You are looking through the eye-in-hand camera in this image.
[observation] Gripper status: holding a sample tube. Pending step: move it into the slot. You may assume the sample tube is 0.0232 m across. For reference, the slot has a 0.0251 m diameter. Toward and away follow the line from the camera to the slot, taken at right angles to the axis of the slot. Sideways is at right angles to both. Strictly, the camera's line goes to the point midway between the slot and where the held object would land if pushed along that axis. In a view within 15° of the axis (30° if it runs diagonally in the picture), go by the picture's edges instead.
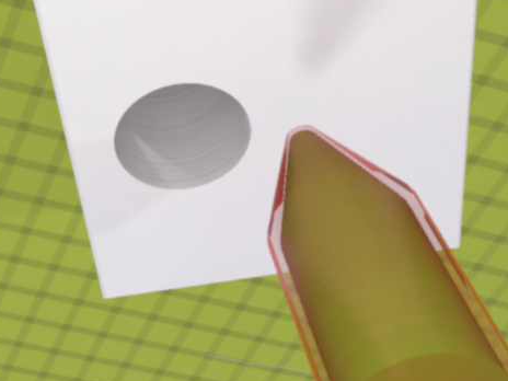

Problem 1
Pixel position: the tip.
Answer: (302, 138)
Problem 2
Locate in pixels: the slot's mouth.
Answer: (182, 138)
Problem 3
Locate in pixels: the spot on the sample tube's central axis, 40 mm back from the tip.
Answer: (397, 340)
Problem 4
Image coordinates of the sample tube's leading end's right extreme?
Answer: (318, 133)
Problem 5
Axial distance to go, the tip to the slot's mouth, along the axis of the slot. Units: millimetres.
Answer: 6.8 mm
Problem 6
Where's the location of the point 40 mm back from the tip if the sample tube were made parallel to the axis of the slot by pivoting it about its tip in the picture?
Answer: (397, 340)
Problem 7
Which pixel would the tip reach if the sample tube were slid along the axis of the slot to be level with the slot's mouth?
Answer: (290, 113)
